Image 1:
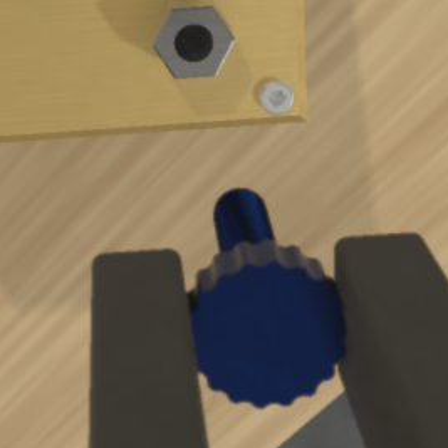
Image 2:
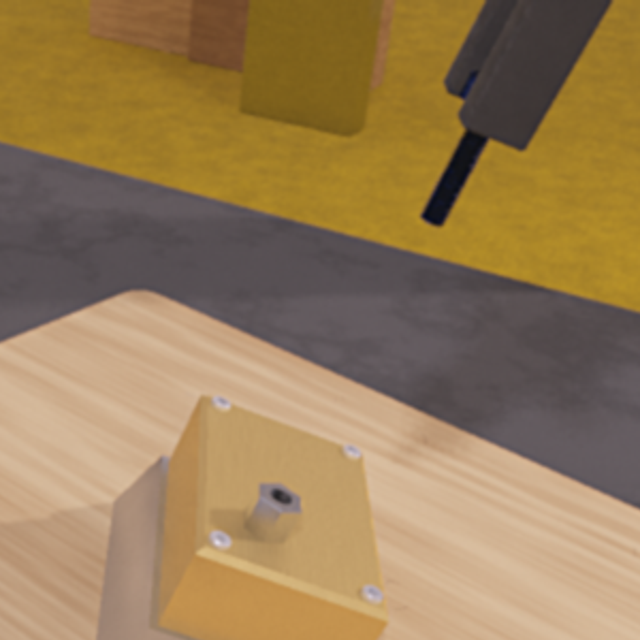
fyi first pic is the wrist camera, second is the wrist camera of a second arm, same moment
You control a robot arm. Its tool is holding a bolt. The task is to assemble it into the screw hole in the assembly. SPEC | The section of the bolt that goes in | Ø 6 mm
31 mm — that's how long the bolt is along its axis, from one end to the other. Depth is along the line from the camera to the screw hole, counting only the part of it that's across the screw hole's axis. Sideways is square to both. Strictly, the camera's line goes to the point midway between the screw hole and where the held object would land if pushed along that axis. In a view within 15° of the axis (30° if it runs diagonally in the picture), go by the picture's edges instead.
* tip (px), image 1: (239, 211)
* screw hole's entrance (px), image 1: (193, 43)
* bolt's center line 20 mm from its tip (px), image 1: (256, 286)
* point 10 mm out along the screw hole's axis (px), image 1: (197, 57)
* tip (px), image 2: (431, 221)
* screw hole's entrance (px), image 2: (281, 496)
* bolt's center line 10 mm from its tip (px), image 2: (453, 179)
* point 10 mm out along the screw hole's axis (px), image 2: (298, 466)
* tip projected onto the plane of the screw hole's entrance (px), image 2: (277, 495)
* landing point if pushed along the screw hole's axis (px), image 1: (194, 49)

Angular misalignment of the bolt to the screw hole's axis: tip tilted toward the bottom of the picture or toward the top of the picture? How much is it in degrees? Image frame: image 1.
1° up
